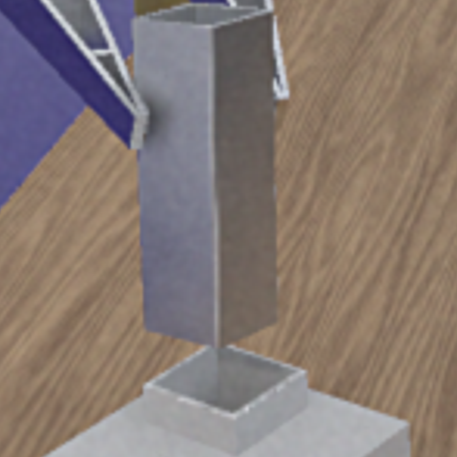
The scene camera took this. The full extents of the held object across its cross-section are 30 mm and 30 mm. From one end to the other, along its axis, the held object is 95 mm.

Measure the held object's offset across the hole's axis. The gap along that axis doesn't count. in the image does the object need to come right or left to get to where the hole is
right
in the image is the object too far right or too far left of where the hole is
too far left
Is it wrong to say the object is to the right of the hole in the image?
Yes
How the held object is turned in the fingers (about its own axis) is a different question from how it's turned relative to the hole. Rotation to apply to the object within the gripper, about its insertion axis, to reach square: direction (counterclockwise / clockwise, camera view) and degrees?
clockwise, 30°
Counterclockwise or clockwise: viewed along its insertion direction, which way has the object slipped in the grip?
It has slipped counterclockwise in the grip.
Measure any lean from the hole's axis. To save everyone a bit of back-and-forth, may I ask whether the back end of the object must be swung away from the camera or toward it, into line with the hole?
Toward
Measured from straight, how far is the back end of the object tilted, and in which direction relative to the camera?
8°, away from the camera
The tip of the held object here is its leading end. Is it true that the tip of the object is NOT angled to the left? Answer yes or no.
no
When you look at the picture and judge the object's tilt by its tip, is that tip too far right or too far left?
The tip is too far left.
